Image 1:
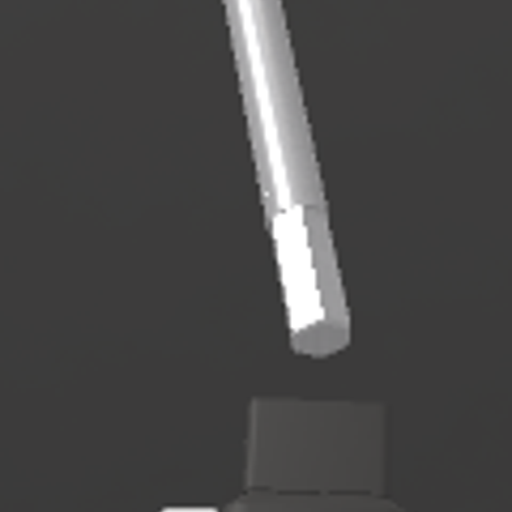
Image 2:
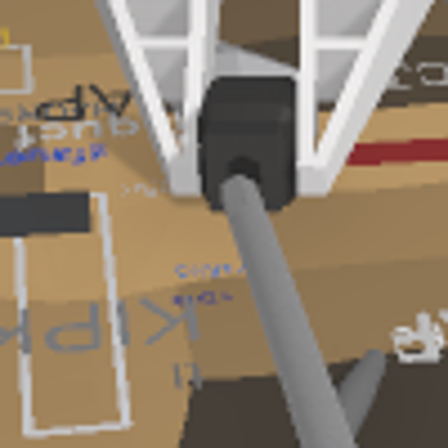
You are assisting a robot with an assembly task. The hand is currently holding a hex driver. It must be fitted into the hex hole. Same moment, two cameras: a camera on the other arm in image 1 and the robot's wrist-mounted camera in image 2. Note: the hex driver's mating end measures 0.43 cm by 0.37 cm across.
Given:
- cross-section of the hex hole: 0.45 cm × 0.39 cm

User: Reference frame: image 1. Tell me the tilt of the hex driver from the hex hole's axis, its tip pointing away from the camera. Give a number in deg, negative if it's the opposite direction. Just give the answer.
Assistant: -4

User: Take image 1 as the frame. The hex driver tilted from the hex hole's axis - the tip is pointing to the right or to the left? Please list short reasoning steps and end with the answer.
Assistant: Tip at [322, 340]
30 mm back along its center line: [258, 31]
If it were straight, that would be at [334, 8]
The difference has a component of 75.6 px to the left
At about 13.17 px/mm, that's 75.6 / 13.17 = 5.7 mm
Its back end leans asin(5.7 / 30) = 11° that way, so its tip points to the right
Answer: right

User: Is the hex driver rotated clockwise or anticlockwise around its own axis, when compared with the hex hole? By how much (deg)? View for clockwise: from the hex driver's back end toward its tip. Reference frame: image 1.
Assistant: Can't tell exactly from this view: probably between 14° clockwise and 14° anticlockwise. A closer look or another angle would help.
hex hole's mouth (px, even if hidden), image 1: [318, 439]
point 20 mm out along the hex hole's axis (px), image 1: [327, 188]
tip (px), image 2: [238, 191]
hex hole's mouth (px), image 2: [243, 173]
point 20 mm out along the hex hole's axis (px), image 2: [229, 226]
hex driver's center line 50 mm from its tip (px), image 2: [308, 388]
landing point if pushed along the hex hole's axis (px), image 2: [243, 173]
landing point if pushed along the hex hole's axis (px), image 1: [318, 439]

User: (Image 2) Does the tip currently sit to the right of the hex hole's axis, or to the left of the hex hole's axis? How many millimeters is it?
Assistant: 0.0 mm

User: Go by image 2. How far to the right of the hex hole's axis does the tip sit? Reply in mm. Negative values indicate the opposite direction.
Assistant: 0.0
